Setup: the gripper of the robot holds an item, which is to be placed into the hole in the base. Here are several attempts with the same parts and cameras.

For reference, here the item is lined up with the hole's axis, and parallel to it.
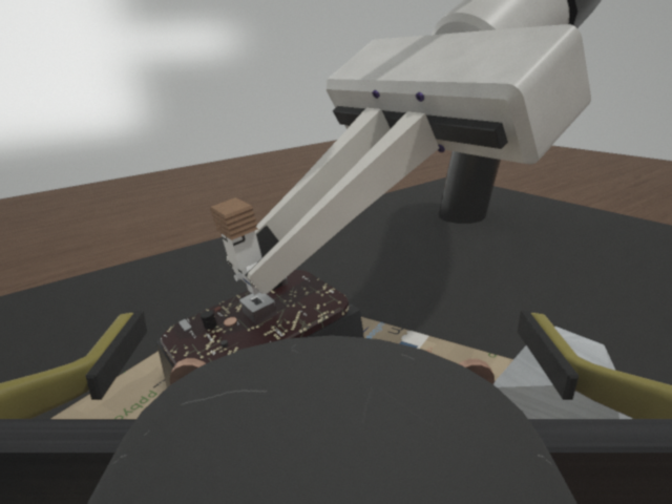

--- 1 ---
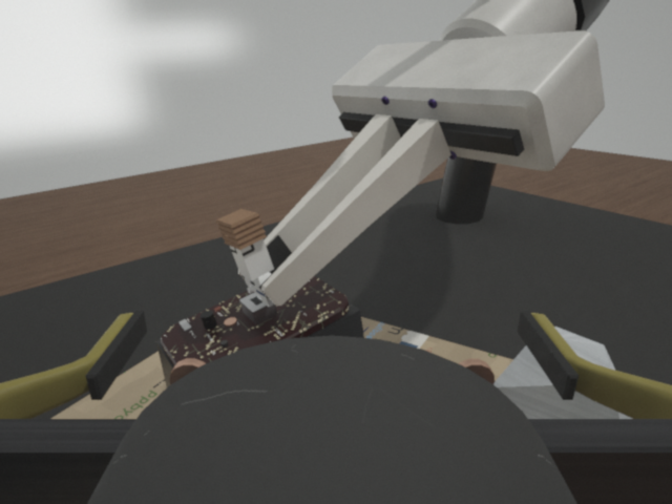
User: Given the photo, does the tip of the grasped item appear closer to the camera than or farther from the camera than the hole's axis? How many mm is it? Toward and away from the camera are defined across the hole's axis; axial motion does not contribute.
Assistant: closer, 10 mm
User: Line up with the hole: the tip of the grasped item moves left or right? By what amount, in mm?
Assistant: left, 5 mm
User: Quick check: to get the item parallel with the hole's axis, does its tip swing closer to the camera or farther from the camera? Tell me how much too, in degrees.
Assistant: farther, 5.3°
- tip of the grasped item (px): [269, 303]

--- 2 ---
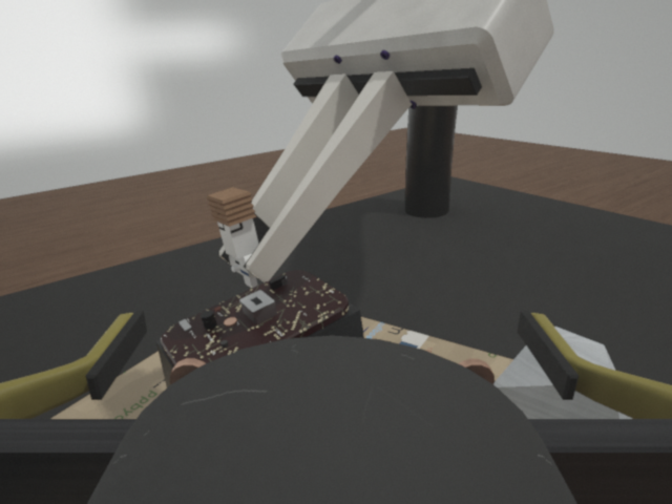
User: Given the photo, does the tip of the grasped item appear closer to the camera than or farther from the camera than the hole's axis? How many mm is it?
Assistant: closer, 4 mm
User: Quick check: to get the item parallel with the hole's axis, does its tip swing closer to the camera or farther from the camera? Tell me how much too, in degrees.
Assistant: farther, 4.5°
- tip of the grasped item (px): [251, 285]

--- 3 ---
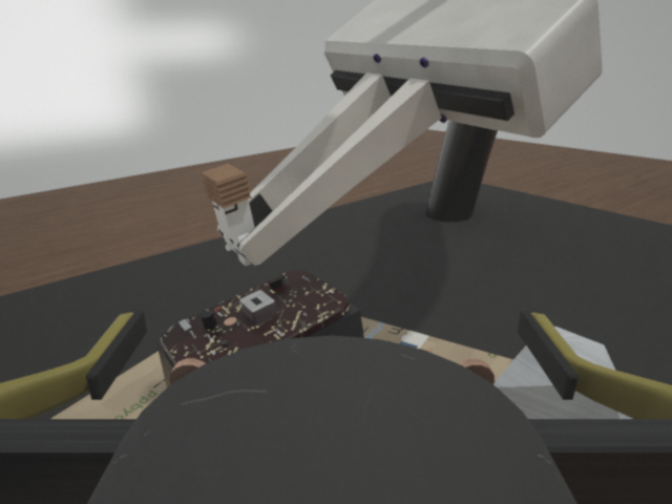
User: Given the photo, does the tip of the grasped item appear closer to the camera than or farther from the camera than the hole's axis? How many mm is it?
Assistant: 0 mm
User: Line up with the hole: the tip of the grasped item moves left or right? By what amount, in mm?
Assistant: 0 mm
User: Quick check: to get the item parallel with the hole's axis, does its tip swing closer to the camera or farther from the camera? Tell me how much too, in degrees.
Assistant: closer, 4.1°
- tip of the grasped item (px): [246, 262]

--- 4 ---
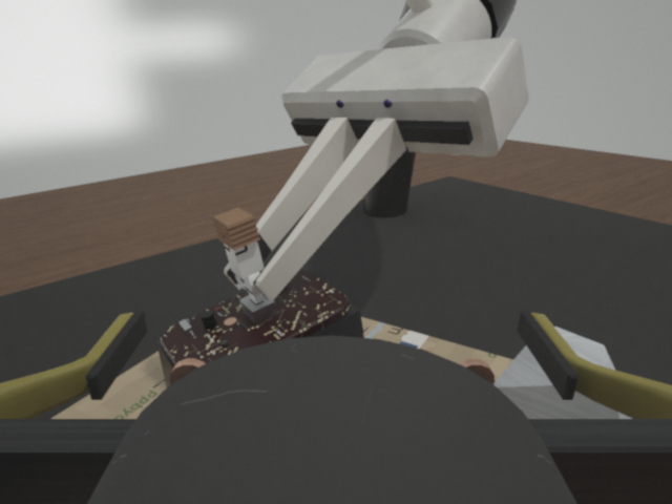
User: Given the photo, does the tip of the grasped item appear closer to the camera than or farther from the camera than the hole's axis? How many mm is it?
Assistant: 0 mm
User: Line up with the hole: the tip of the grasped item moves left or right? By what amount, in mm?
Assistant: 0 mm
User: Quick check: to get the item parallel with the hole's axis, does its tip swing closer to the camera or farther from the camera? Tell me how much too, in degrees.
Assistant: 0.0°
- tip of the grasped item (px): [256, 300]

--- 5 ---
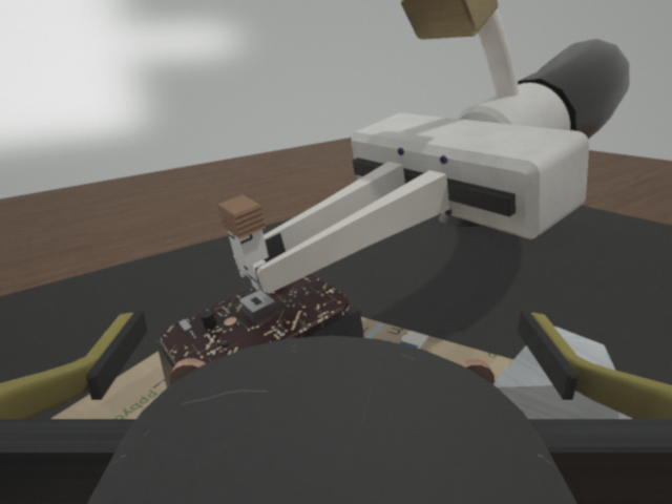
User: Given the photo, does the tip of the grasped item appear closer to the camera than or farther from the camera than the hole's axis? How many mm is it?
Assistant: farther, 3 mm
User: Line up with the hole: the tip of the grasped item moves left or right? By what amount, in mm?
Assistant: left, 3 mm
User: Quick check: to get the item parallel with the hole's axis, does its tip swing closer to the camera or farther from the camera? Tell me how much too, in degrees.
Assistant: closer, 3.7°
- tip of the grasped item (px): [258, 287]

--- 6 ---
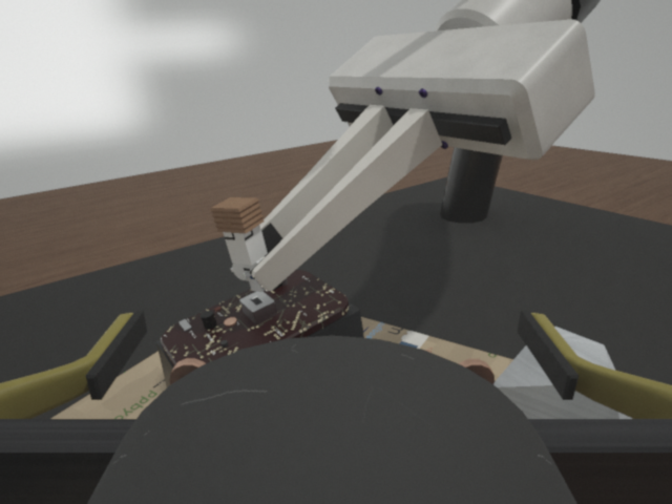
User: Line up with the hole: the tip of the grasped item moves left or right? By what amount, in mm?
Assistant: left, 2 mm
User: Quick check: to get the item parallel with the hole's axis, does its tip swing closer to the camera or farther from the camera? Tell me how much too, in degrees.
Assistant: farther, 2.7°
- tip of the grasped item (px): [259, 290]

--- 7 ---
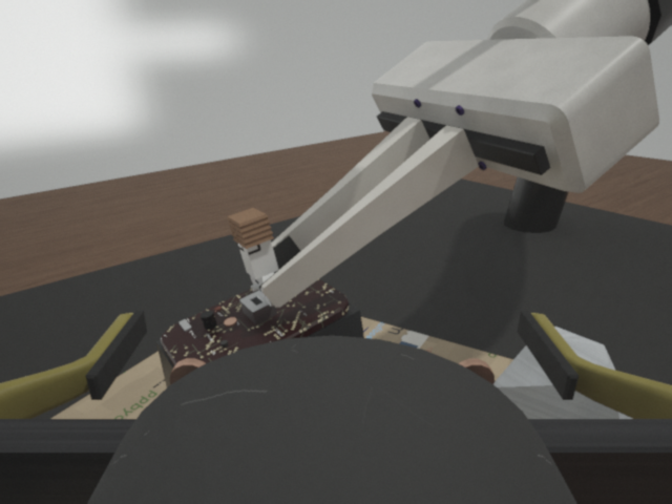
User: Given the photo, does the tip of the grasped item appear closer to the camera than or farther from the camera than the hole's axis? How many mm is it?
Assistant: closer, 7 mm
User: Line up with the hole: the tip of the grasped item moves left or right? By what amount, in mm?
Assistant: left, 7 mm
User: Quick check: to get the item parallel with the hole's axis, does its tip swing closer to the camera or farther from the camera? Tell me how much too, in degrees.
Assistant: farther, 4.9°
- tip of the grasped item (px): [271, 303]
